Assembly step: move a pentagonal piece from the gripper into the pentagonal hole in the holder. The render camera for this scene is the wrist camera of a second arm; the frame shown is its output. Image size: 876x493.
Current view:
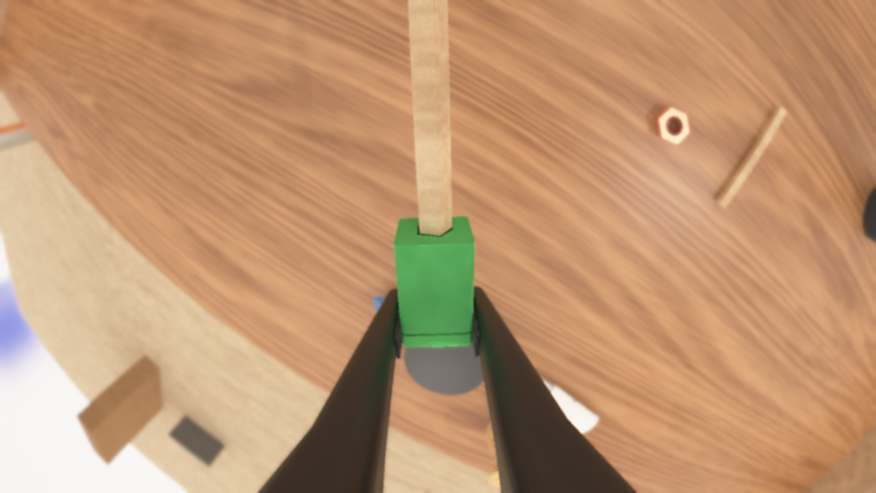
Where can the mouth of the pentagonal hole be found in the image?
(433, 229)
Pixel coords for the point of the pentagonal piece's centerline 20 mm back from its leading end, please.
(430, 134)
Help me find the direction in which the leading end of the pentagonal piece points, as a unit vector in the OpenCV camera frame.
[0.03, 0.85, 0.52]
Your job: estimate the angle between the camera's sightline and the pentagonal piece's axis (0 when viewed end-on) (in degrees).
62°
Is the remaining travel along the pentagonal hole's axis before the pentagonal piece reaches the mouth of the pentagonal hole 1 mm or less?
yes
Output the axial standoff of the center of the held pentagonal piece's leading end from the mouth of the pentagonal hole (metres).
0.0006 m
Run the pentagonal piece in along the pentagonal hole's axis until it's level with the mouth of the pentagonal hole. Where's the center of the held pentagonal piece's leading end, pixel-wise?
(434, 230)
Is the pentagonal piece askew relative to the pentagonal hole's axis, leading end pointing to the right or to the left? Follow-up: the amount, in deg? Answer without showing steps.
right, 1°
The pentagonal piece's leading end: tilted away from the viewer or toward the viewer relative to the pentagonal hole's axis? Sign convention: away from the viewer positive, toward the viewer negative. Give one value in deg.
7
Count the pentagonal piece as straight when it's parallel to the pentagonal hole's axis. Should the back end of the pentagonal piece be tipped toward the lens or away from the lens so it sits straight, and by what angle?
Away from the lens, 7°
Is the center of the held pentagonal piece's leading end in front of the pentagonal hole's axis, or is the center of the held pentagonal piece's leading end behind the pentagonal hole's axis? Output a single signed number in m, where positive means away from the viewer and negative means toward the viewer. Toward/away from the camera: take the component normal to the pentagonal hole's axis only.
-0.0004
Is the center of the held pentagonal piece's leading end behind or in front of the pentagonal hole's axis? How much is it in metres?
in front, 0.0004 m
